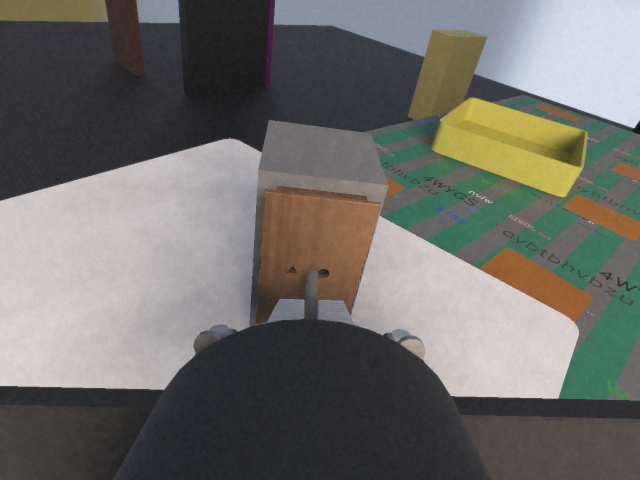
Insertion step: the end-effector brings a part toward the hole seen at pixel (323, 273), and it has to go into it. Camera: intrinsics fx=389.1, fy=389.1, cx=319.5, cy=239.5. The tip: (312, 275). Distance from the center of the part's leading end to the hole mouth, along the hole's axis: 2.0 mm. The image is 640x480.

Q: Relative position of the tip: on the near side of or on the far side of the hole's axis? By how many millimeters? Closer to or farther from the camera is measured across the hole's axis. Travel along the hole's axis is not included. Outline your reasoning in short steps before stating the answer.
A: Tip at (312, 275), hole at (323, 273)
Gap along the axis ≈ 2.0 mm
Pushed straight in, it lands at (312, 271)
Its miss has a component of 2.2 px to the near side
Scale that way ≈ 2.07 px/mm
Offset = 2.2 / 2.07 = 1.1 mm
Answer: 1.1 mm to the near side
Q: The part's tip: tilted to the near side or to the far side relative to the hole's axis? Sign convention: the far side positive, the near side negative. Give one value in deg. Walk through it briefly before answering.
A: If it were straight, the part would be seen about 43° from end-on
It's seen about 42° from end-on
Its rear end leans 43 - 42 = 1° to the near side, so its tip points to the far side
Answer: 1
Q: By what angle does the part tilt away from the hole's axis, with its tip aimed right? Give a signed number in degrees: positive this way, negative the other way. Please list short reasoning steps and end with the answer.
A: Tip at (312, 275)
10 mm back along its center line: (311, 295)
If it were straight, that would be at (313, 295)
The difference has a component of 1.1 px left
At about 2.99 px/mm, that's 1.1 / 2.99 = 0.4 mm
Its rear end leans asin(0.4 / 10) = 2° that way, so its tip points right
Answer: 2
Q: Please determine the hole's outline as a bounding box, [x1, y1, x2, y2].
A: [316, 268, 329, 278]
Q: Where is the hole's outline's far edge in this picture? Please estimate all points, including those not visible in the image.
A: (323, 278)
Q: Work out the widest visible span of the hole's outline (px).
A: 12
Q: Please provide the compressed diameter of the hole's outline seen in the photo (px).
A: 9
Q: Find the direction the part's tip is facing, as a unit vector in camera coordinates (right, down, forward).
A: [0.01, -0.59, 0.81]
